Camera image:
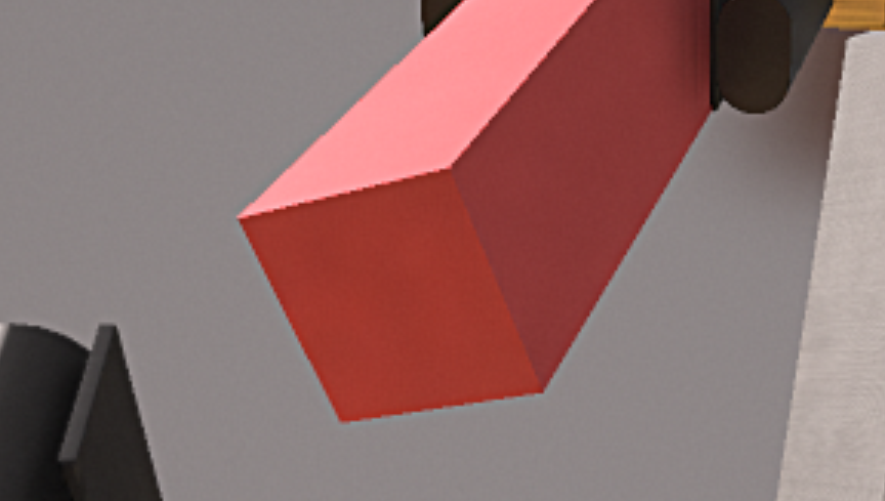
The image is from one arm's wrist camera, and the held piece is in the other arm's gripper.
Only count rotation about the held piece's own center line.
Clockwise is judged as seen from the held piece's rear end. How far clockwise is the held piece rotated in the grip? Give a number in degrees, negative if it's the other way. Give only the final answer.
18
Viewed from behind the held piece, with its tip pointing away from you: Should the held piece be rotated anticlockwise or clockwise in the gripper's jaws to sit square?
anticlockwise
